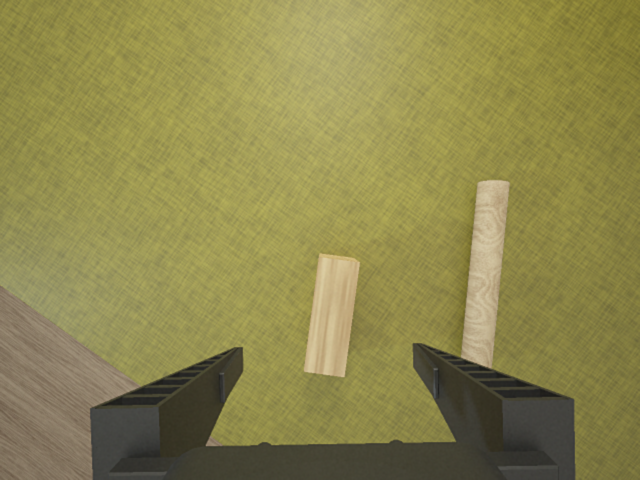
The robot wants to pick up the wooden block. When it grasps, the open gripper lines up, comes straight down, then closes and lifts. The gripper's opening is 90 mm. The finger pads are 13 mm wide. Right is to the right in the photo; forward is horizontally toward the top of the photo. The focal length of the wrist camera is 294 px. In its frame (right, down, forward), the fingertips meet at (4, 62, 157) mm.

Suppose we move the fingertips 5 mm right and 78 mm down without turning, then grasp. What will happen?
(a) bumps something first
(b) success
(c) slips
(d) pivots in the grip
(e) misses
e

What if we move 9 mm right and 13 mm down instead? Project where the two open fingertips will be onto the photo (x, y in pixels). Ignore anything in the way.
(265, 349) and (422, 346)

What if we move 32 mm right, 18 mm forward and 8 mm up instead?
(301, 331) and (481, 327)
